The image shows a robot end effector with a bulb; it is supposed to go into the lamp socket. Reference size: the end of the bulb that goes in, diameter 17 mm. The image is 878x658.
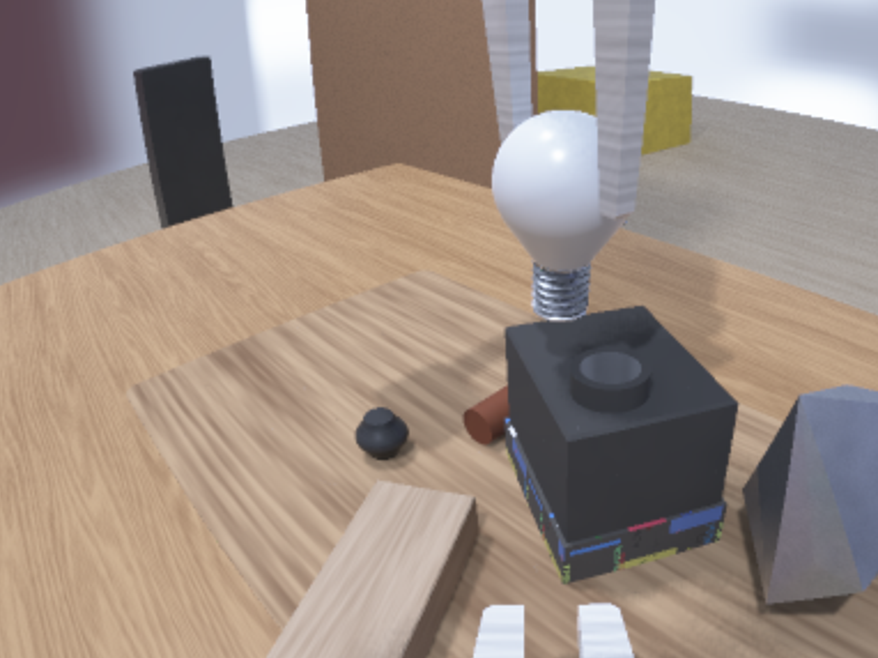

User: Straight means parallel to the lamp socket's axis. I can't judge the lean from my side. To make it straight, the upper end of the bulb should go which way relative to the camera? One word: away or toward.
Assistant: away
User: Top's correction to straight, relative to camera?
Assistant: 3.5° away from the camera.
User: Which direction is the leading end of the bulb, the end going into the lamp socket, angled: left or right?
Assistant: left
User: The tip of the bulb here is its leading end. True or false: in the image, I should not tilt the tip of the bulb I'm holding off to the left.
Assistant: True
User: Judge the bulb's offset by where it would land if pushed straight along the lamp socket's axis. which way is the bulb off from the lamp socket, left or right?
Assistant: left
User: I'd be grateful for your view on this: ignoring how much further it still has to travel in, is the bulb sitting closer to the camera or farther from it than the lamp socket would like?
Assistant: farther
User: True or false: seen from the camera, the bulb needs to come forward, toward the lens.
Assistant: True
